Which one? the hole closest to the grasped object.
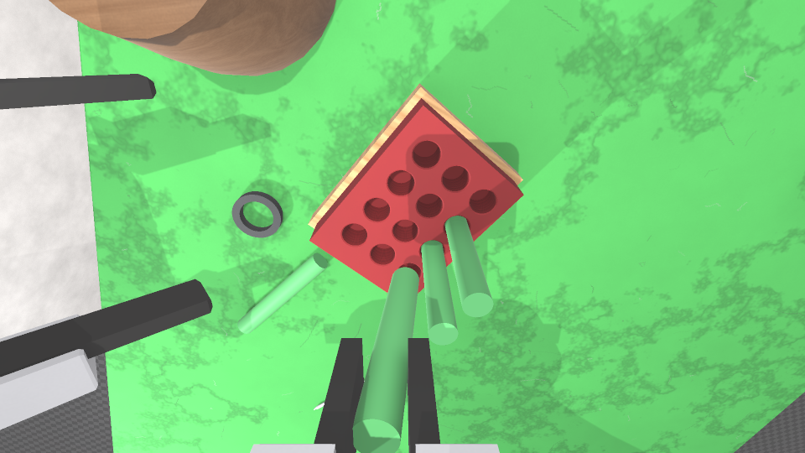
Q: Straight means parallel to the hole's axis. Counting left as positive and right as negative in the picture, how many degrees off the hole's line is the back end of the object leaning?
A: 5°
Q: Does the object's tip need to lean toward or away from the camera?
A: It needs to lean toward the camera.
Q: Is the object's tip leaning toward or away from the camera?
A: It's leaning away from the camera.
